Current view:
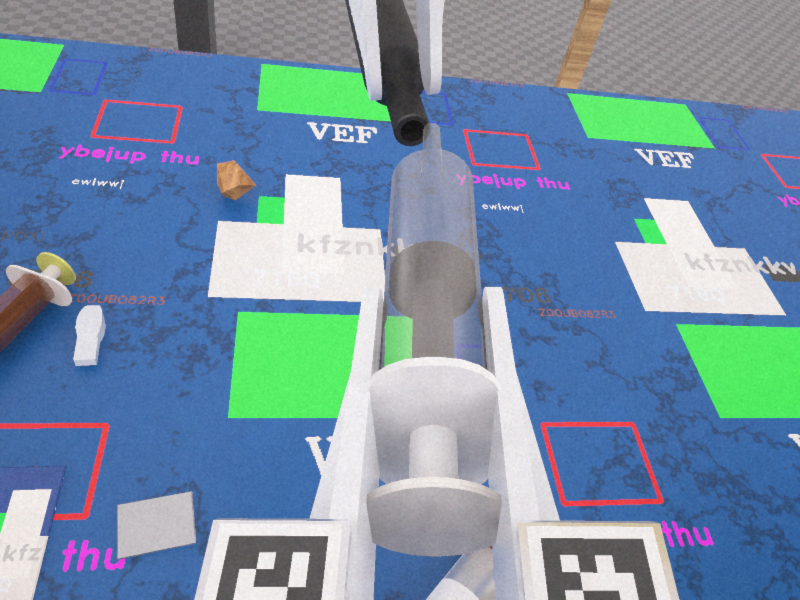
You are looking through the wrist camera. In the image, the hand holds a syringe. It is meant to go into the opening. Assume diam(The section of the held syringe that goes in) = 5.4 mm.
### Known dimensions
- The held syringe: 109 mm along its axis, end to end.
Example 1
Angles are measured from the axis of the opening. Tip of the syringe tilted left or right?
Right

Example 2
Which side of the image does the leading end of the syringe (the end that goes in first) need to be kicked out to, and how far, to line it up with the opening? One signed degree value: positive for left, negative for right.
10°
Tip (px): (431, 130)
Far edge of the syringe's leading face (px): (433, 136)
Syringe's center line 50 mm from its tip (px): (432, 258)
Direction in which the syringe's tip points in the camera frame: [0.02, -0.72, 0.69]
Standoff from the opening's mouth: 1 mm
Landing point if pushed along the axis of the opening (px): (431, 129)
